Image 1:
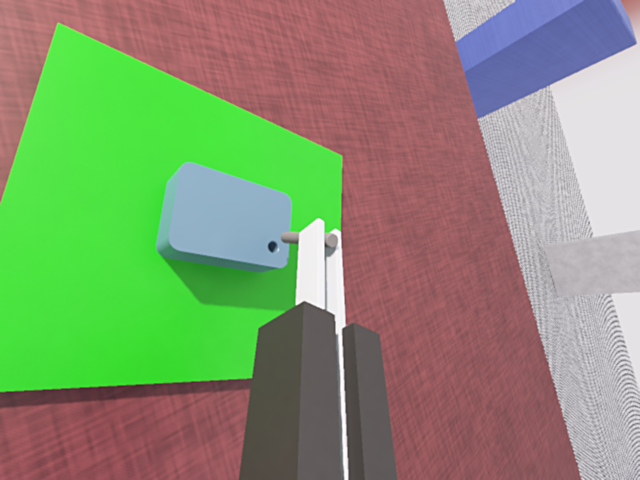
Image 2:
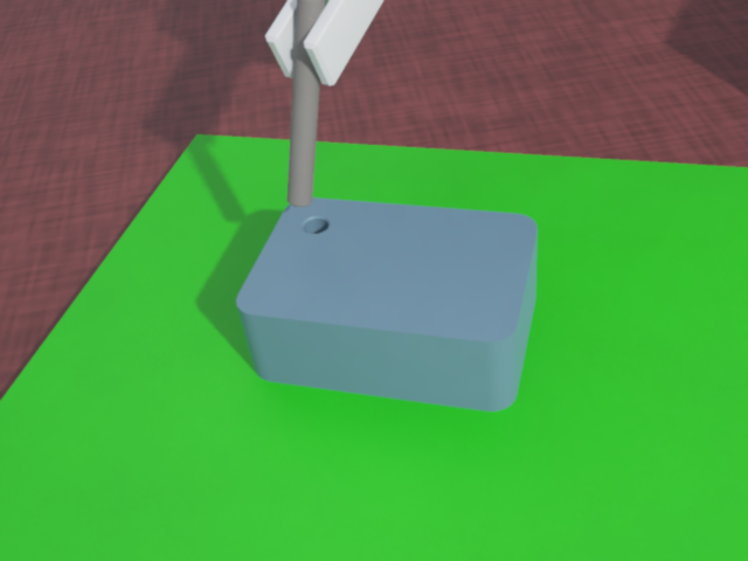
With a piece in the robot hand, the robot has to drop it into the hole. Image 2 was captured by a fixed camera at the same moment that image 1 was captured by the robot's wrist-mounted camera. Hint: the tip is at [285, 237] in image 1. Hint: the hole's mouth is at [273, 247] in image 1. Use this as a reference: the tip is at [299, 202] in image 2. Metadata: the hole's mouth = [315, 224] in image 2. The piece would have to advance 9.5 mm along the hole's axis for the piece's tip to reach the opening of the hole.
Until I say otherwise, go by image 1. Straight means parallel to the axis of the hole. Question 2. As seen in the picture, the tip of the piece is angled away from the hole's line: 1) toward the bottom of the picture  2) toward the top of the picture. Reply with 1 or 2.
2
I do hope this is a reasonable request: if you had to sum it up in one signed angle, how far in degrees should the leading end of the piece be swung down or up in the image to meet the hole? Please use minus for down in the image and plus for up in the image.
-9°
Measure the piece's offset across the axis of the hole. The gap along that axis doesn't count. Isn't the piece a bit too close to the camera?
No
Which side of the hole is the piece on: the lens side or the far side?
the far side
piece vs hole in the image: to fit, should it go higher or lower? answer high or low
low
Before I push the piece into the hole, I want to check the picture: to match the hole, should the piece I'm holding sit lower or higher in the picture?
lower
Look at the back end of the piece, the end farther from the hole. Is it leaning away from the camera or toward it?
Toward it
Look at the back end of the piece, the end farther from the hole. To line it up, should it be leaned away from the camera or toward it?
Away
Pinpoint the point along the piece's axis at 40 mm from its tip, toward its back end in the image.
[323, 240]
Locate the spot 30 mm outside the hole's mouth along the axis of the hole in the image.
[306, 236]
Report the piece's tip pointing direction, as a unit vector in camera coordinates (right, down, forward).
[-0.49, -0.03, 0.87]
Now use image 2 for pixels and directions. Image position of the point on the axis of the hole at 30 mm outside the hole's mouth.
[296, 120]
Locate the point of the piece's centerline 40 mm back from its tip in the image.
[309, 34]
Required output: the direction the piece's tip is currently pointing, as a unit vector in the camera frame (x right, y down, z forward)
[-0.09, 0.87, 0.49]
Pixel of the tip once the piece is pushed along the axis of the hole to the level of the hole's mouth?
[305, 233]
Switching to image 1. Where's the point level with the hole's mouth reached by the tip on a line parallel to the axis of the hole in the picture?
[276, 241]
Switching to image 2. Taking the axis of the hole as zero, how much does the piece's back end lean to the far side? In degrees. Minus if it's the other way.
+10
